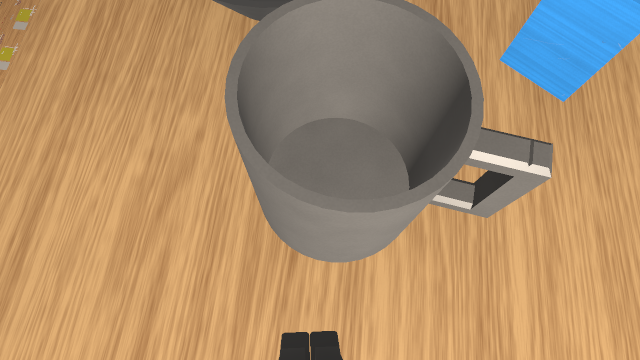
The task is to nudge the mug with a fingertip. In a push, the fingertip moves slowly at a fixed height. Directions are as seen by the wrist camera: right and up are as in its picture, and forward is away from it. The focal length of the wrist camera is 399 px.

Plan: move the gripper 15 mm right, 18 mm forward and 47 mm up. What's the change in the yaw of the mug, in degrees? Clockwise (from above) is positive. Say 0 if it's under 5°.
0

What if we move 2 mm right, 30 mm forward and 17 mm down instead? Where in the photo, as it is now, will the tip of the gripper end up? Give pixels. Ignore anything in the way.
(316, 353)

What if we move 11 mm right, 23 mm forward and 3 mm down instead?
(340, 325)

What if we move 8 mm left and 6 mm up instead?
(285, 322)

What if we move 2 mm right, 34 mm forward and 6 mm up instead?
(317, 291)

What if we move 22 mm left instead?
(238, 342)
